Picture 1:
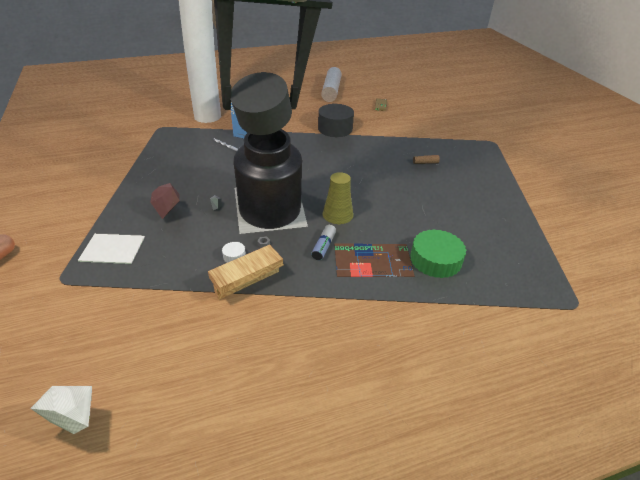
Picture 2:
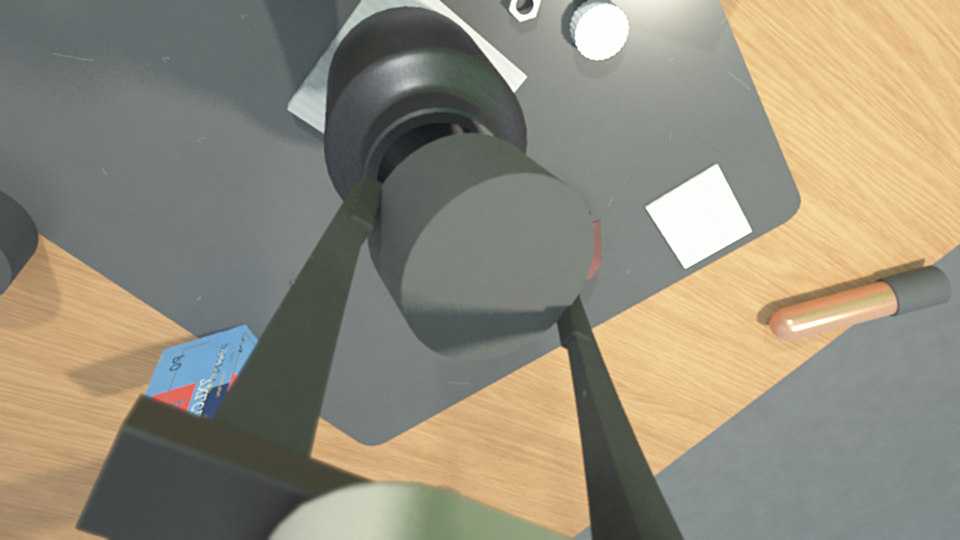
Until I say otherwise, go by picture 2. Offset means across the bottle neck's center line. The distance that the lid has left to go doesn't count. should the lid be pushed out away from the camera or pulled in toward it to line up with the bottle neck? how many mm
pulled in toward the camera, 1 mm
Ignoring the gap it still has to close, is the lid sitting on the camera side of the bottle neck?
No
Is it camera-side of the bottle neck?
No.
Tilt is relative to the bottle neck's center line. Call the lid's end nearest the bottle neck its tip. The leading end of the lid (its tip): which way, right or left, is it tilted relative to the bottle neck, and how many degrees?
Left, 13°
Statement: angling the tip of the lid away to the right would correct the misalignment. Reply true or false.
true
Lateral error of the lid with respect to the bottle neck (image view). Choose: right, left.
Right
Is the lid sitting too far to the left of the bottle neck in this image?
No
